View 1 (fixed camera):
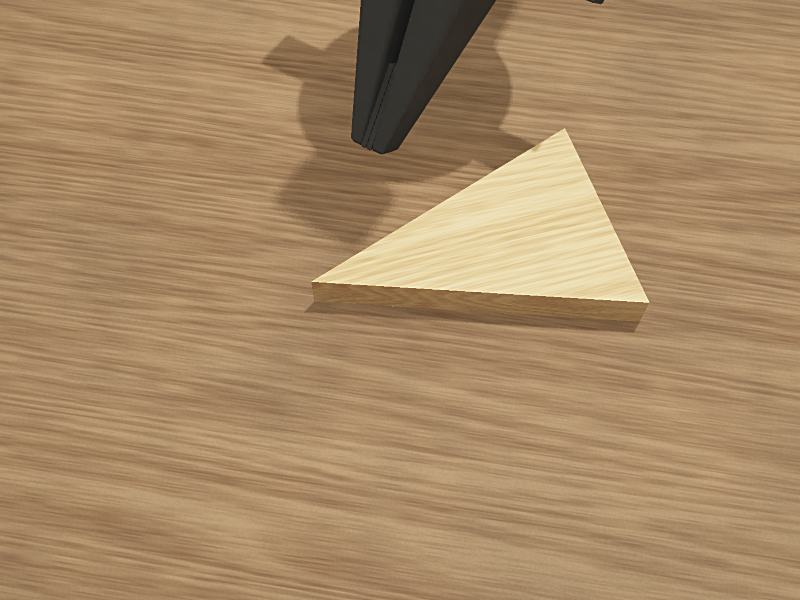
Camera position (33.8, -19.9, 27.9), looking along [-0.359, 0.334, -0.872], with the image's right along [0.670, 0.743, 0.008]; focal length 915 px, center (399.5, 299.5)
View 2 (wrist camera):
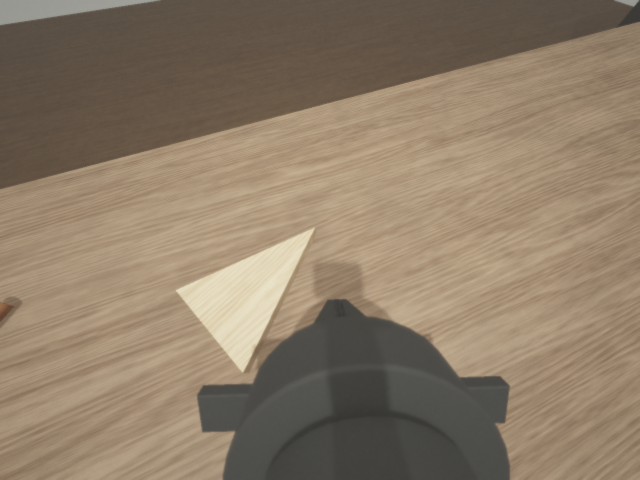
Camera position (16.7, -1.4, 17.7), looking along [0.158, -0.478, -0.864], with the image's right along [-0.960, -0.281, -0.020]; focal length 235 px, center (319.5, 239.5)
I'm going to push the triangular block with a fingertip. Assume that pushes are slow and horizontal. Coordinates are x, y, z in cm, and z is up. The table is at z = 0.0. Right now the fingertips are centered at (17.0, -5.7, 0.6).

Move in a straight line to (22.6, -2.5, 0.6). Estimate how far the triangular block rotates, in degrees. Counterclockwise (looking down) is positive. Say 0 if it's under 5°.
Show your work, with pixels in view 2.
The push goes from (337, 308) to (247, 331).
In view 2, it goes mostly left.
The center of mass is at (250, 292).
The push's line passes below the center of mass.
Pushing left, below the center of mass, turns it clockwise.
Answer: -23
